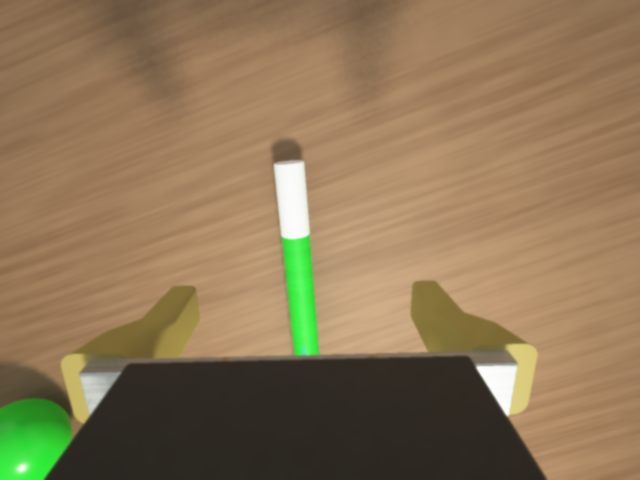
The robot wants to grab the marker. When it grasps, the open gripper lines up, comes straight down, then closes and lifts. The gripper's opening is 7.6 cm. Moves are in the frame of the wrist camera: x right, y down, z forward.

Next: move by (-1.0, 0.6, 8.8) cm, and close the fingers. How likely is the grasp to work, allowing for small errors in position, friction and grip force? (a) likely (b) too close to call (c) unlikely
b

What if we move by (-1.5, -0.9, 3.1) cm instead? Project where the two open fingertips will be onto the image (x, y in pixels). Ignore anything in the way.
(186, 271) and (360, 268)

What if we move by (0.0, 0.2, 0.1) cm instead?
(199, 309) and (410, 304)

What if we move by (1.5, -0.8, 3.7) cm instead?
(256, 273) and (424, 270)

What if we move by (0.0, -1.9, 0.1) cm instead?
(199, 251) and (410, 247)

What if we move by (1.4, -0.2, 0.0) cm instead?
(237, 299) and (449, 295)

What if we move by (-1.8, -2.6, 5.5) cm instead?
(197, 233) and (349, 230)

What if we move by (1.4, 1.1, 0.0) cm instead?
(236, 335) and (449, 330)
